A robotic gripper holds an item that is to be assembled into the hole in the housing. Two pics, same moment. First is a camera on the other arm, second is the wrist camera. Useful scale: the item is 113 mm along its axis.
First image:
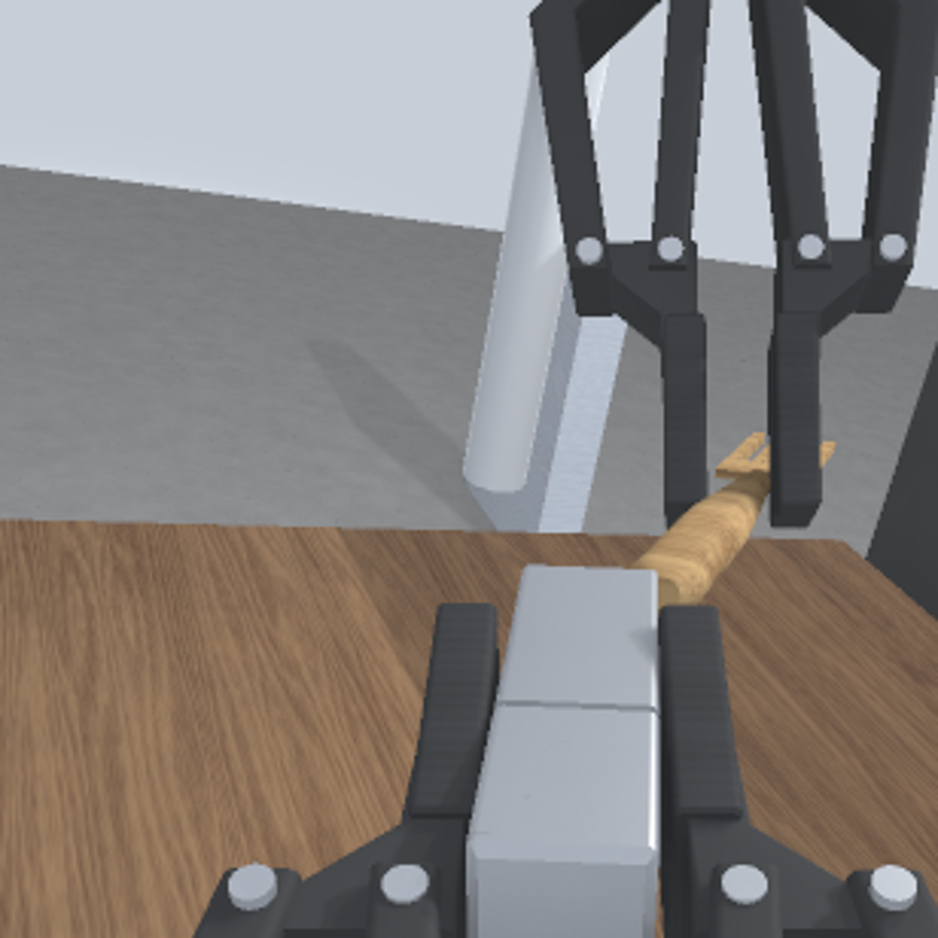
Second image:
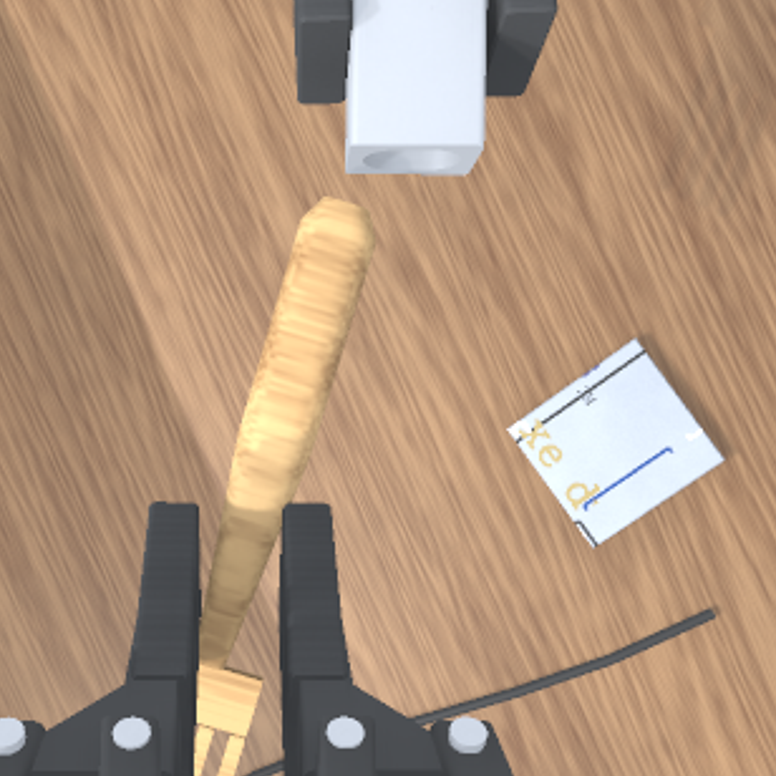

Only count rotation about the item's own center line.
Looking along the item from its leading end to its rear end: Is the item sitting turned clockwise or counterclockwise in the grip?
clockwise
